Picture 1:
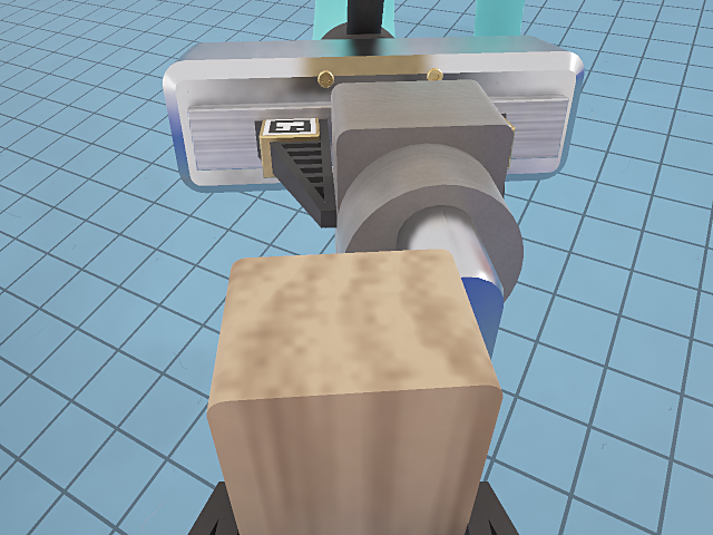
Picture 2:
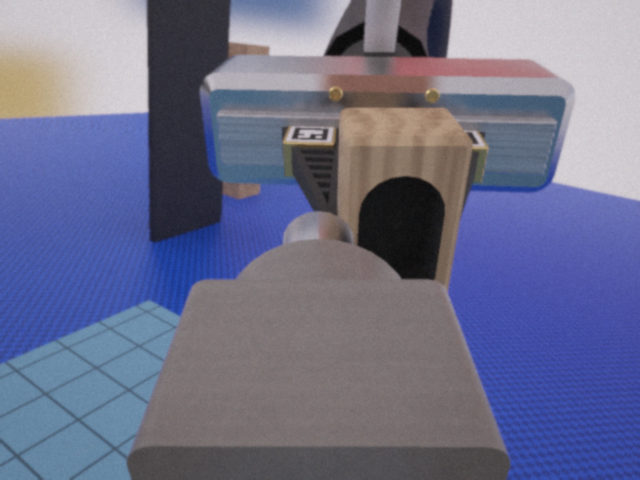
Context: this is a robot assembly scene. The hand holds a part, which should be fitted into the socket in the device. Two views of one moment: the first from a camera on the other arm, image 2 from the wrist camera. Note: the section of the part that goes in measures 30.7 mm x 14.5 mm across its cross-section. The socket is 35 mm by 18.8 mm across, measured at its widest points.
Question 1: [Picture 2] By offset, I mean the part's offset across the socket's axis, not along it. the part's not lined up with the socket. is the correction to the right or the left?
to the right

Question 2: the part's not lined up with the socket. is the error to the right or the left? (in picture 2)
to the left

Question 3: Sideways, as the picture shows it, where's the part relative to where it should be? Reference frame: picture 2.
Too far left
